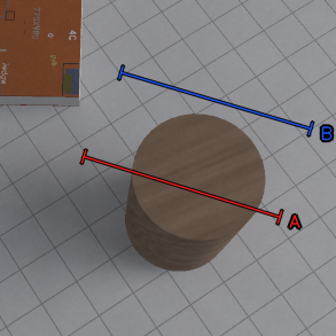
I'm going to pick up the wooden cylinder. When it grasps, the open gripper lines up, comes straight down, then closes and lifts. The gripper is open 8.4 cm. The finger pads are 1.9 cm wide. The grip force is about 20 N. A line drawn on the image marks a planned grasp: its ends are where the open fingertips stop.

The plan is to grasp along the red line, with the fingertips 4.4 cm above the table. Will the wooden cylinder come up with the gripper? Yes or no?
Yes
